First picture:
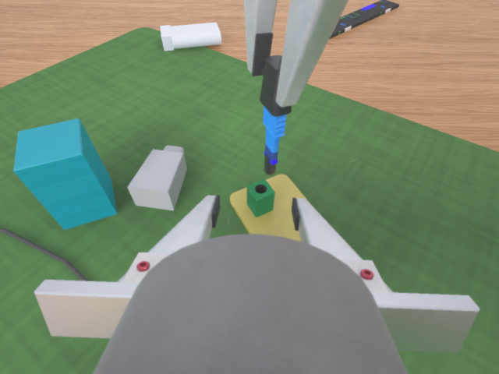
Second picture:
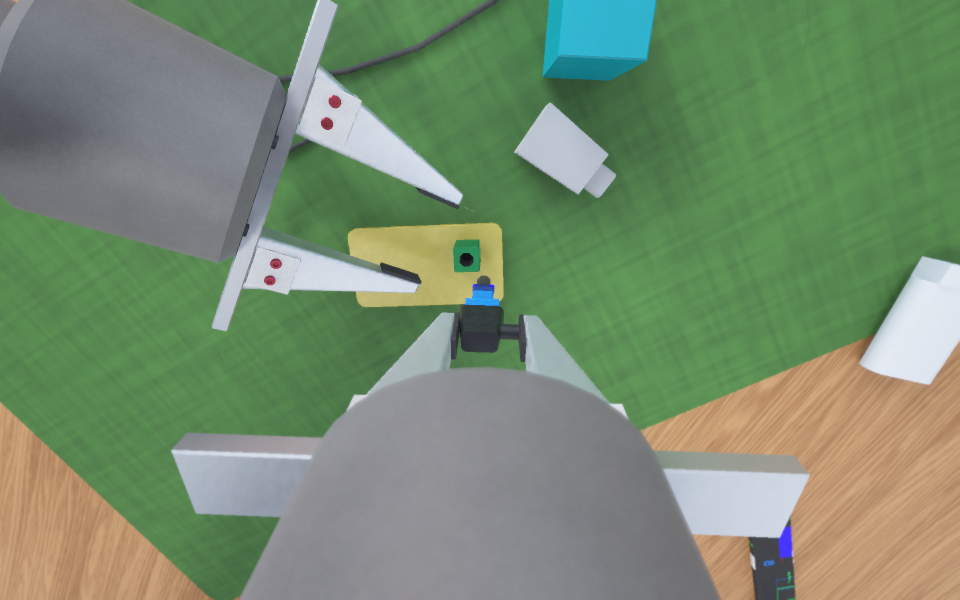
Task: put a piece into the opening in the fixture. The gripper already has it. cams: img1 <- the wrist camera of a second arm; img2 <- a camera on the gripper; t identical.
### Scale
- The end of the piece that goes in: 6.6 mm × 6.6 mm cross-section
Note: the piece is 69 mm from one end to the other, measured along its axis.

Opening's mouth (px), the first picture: (260, 188)
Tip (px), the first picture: (269, 171)
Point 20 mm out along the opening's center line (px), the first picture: (262, 165)
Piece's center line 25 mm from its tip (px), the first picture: (272, 140)
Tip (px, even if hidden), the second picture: (483, 281)
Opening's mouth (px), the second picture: (466, 259)
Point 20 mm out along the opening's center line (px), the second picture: (463, 271)
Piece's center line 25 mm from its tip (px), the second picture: (482, 298)
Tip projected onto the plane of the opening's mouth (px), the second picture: (484, 280)
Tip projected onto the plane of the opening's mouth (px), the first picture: (269, 173)

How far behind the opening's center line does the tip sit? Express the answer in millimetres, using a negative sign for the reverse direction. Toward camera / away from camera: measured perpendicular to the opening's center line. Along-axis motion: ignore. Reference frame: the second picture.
9.1

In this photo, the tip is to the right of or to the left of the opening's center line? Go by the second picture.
Right
